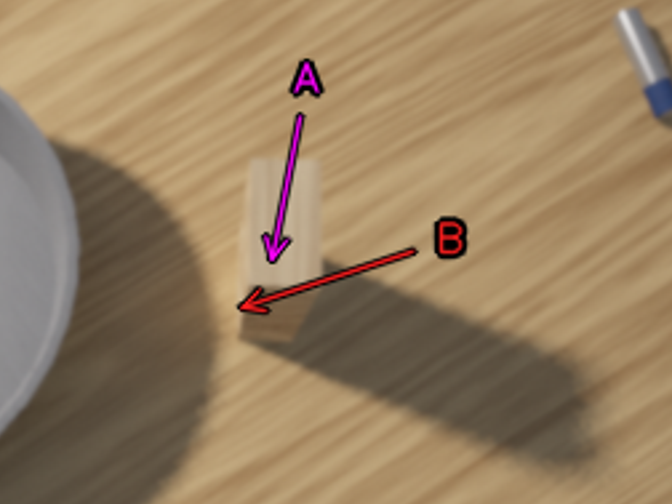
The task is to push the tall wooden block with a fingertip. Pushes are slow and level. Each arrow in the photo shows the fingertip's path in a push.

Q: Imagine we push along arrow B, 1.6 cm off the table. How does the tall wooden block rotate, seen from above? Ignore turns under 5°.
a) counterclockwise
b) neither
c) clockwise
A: c
